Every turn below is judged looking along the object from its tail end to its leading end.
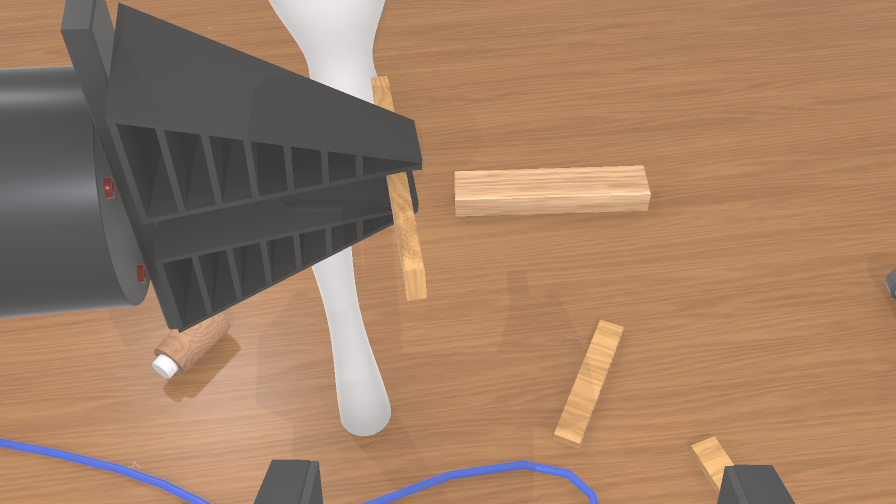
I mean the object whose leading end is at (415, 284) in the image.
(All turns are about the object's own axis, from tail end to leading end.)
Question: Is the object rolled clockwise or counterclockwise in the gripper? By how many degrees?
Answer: Clockwise, 6 deg
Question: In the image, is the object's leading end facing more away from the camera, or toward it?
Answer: Toward
